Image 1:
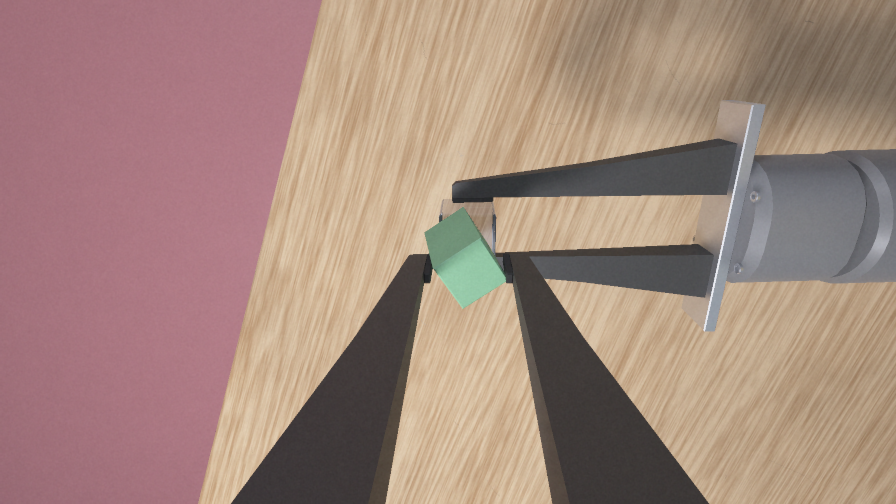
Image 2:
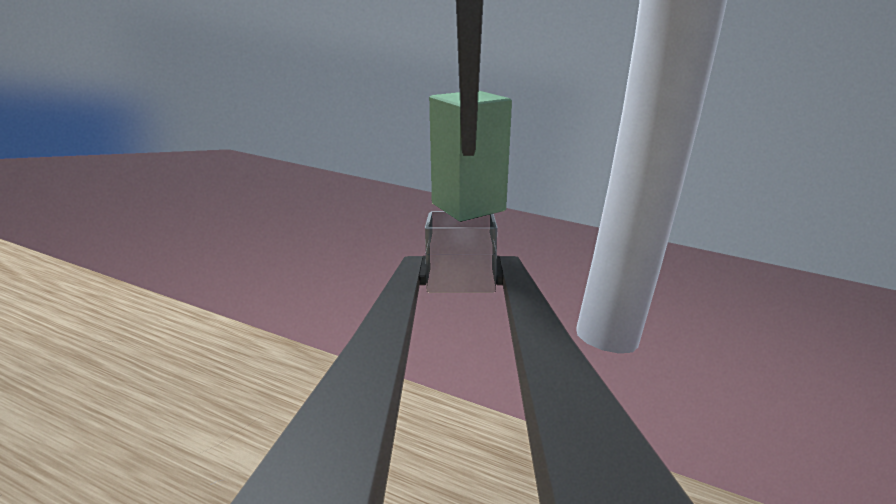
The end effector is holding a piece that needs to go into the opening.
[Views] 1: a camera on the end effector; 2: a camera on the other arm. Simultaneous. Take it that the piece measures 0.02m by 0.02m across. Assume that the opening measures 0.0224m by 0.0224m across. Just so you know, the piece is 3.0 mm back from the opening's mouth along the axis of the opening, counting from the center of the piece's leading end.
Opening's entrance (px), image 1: [467, 240]
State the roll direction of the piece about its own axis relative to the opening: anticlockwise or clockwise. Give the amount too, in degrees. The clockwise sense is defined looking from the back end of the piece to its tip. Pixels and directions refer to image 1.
31.7° anticlockwise
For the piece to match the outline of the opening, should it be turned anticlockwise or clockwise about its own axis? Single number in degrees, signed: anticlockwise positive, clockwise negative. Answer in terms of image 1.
-31.7
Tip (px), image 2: [468, 207]
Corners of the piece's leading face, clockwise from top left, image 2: [433, 204], [475, 195], [503, 211], [460, 222]
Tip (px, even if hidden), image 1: [455, 237]
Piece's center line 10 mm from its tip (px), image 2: [468, 182]
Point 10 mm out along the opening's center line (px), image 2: [461, 191]
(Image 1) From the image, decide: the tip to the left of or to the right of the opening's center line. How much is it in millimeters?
5 mm left
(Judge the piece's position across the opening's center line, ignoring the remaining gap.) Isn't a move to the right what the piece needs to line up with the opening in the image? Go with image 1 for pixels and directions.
Yes
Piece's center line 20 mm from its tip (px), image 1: [463, 254]
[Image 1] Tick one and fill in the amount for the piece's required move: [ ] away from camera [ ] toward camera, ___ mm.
Away from camera, 3 mm
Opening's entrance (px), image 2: [461, 218]
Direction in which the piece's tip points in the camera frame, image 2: [0.01, 0.89, 0.46]
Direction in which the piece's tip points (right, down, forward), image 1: [-0.13, -0.37, 0.92]
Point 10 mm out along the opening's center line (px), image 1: [467, 249]
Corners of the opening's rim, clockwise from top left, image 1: [441, 216], [493, 216], [492, 263], [442, 263]
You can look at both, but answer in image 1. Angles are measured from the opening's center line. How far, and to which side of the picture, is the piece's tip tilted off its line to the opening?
9.5° to the left
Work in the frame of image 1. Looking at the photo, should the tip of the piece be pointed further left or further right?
It should be pointed further right.
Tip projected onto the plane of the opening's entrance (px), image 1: [456, 234]
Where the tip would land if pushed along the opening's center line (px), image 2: [468, 215]
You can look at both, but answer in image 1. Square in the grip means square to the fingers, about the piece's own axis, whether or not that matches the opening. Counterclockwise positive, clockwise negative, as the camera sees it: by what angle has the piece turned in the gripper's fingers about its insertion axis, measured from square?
31.7°
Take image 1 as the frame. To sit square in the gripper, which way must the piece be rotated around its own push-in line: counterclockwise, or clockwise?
It must be rotated clockwise, by 31.7 degrees.
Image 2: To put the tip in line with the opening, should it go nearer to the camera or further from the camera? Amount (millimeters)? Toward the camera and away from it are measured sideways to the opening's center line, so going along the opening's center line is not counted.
5 mm nearer
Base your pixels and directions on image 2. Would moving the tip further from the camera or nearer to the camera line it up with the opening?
Nearer
